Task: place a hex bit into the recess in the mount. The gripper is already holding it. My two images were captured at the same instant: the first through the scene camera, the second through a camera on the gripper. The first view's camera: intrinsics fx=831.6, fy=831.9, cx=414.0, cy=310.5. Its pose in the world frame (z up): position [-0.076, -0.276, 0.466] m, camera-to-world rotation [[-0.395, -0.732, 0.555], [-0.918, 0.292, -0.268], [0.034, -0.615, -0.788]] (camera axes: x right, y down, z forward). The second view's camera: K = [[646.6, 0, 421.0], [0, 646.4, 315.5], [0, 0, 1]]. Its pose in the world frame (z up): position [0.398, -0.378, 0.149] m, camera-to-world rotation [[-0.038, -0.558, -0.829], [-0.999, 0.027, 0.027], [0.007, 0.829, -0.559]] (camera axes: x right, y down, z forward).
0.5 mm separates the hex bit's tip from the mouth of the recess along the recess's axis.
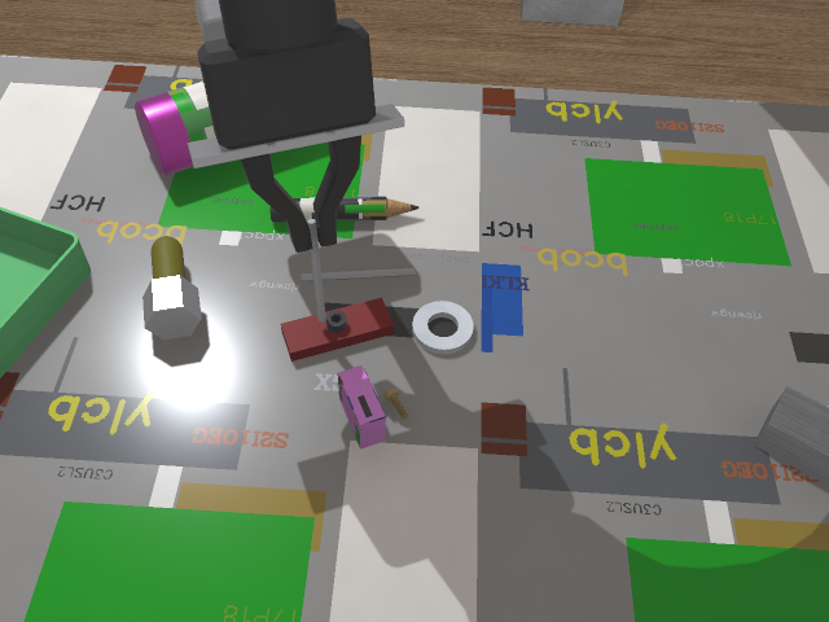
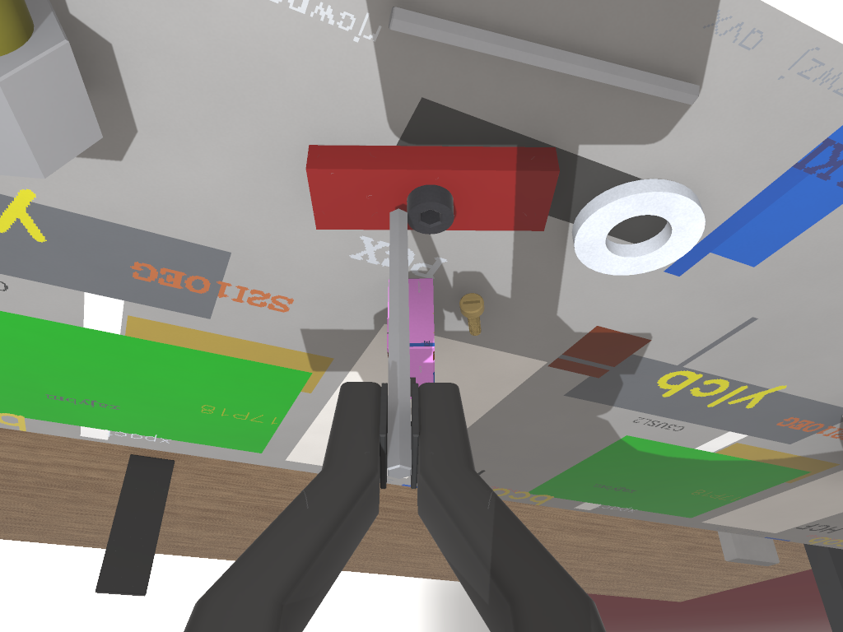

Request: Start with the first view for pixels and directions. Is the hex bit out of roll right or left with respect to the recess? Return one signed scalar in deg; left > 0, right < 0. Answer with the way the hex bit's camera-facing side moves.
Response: 1

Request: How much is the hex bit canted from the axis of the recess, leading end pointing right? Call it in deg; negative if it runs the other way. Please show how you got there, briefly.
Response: Leading end at (321, 319)
50 mm back along its center line: (315, 263)
If it were straight, that would be at (317, 271)
The difference has a component of 1.2 px left
At about 1.59 px/mm, that's 1.2 / 1.59 = 0.8 mm
Its rear end leans asin(0.8 / 50) = 1° that way, so its leading end points right
=> 1

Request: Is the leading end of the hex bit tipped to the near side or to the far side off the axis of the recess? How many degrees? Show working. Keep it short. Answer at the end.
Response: If it were straight, the hex bit would be seen about 38° from end-on
It's seen about 46° from end-on
Its rear end leans 46 - 38 = 8° to the far side, so its leading end points to the near side
=> Near side, 8°
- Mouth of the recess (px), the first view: (336, 318)
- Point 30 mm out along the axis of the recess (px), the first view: (334, 290)
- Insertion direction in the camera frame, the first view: [-0.03, 0.62, 0.79]
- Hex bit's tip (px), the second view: (398, 215)
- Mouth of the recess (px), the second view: (430, 218)
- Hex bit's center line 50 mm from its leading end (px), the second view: (399, 346)
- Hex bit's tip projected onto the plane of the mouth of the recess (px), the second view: (398, 214)
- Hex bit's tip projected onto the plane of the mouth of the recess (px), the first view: (321, 319)

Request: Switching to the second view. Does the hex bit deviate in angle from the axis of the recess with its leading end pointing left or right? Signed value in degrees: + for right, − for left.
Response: -1

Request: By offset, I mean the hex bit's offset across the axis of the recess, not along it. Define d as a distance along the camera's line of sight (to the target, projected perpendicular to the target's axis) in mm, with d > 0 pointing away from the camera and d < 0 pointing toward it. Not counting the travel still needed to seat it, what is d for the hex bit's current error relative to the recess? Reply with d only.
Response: -1.9
